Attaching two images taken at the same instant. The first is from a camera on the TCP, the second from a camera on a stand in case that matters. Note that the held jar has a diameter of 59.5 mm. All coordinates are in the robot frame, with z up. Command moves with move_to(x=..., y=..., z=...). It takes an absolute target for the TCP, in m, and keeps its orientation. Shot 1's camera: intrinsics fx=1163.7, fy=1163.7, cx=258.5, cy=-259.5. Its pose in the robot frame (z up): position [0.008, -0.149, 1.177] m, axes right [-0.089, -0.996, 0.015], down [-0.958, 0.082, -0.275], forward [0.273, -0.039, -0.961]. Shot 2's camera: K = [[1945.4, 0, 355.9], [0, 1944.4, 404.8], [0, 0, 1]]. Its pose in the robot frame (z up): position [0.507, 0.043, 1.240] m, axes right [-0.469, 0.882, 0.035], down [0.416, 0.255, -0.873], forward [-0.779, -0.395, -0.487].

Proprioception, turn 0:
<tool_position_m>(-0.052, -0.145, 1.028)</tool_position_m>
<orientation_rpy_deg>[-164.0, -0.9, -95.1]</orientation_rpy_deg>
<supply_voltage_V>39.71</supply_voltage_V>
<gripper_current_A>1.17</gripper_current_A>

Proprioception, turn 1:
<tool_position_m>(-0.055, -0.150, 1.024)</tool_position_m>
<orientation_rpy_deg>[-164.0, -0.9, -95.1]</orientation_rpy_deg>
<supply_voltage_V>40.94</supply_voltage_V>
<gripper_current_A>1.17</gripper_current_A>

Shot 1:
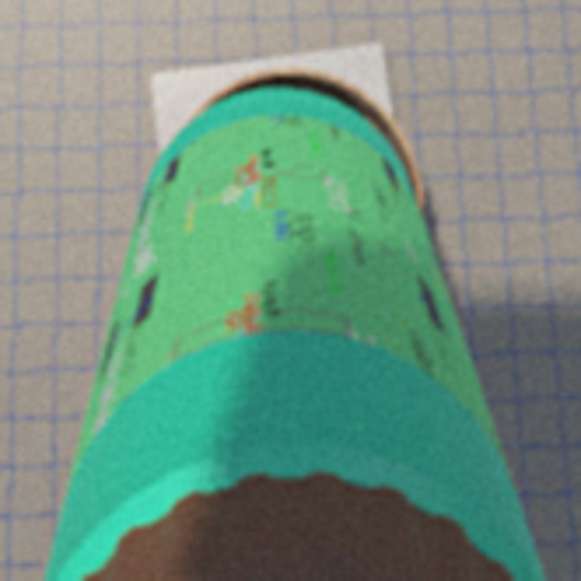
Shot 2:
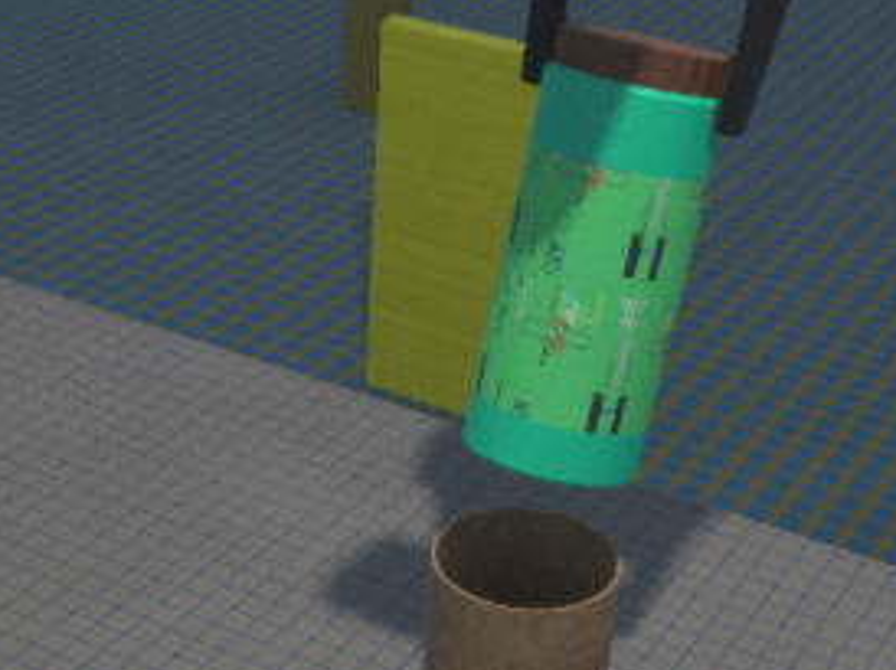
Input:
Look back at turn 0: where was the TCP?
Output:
(-0.052, -0.145, 1.028)
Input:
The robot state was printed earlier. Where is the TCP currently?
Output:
(-0.055, -0.150, 1.024)
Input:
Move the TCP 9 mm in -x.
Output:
move_to(x=-0.064, y=-0.150, z=1.024)
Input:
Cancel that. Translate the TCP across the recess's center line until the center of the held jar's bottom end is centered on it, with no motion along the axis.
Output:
move_to(x=-0.056, y=-0.155, z=1.024)
